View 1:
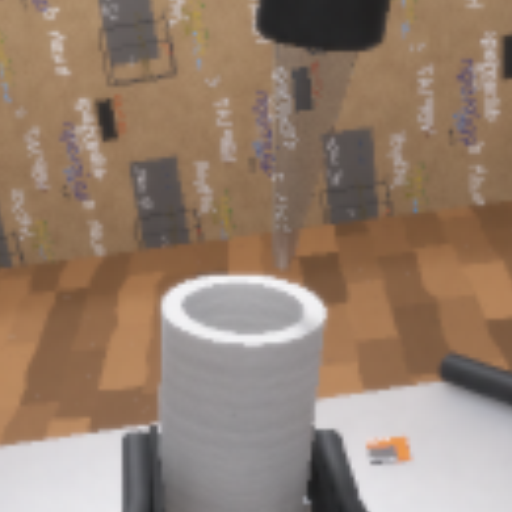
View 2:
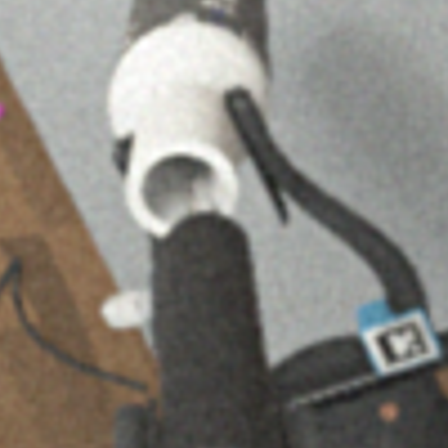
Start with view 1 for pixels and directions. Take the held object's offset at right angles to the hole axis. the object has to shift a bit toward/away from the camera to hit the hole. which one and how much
toward, 3.6 mm

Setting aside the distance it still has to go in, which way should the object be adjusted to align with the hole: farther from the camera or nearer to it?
Nearer

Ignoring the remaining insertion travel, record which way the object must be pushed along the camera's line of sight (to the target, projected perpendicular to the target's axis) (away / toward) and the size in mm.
Toward, 3.6 mm

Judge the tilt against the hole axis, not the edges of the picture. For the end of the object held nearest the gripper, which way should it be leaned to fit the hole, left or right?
left

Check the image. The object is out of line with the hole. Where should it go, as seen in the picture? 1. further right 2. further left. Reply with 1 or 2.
2

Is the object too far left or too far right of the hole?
right
